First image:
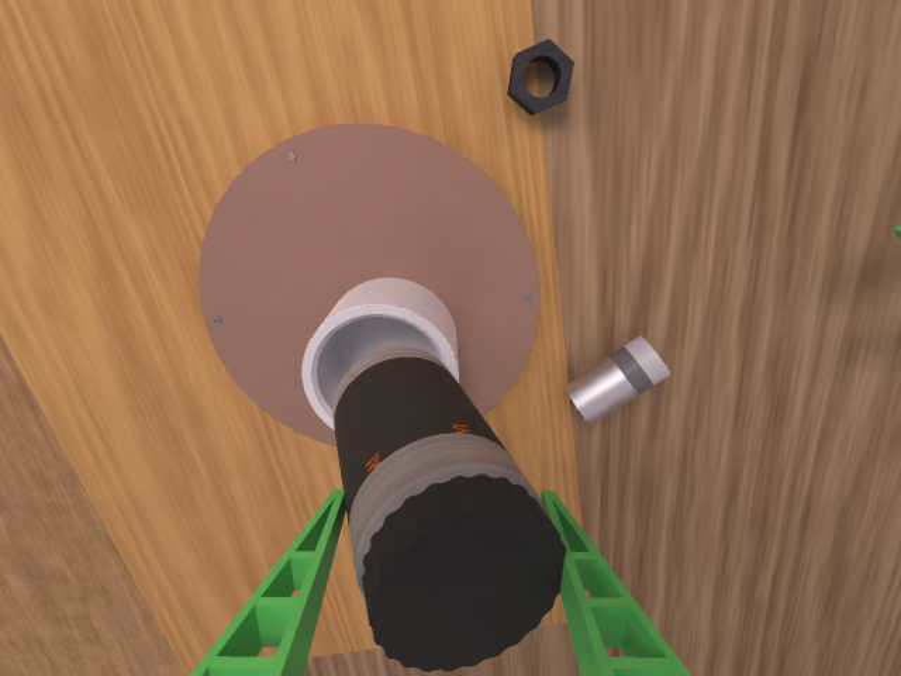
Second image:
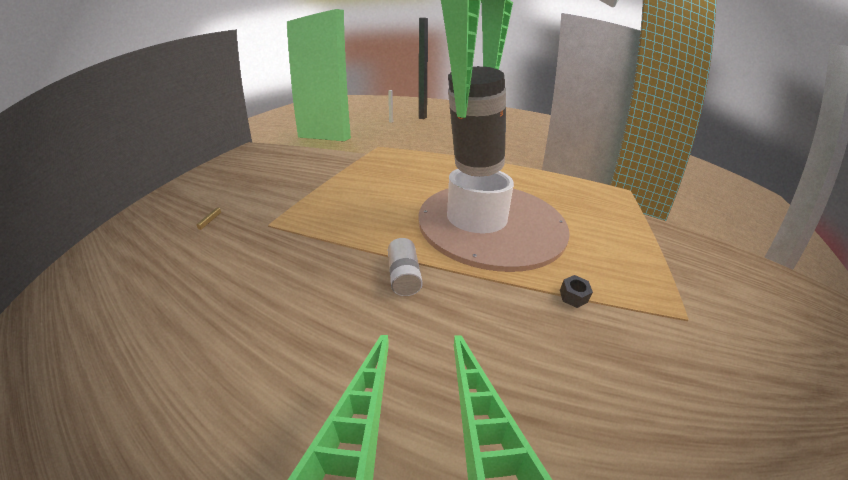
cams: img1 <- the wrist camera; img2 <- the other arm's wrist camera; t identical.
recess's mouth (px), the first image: (380, 379)
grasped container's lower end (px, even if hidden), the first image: (395, 403)
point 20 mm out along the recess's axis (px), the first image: (374, 400)
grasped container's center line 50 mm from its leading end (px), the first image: (425, 475)
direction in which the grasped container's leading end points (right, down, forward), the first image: [-0.29, -0.34, 0.89]
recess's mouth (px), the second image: (481, 178)
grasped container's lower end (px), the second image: (479, 162)
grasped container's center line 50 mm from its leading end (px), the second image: (478, 119)
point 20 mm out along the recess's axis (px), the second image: (483, 161)
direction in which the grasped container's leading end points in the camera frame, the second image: [0.13, 0.64, 0.76]
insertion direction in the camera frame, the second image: [-0.01, 0.81, 0.58]
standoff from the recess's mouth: 21.0 mm
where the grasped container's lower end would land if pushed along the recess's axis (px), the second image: (478, 181)
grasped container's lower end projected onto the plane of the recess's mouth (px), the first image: (400, 380)

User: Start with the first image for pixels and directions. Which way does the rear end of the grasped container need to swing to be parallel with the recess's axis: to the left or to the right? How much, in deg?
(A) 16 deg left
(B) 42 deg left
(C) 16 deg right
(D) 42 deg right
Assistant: A

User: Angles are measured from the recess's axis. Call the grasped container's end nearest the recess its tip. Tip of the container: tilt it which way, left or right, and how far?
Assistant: 16° to the right
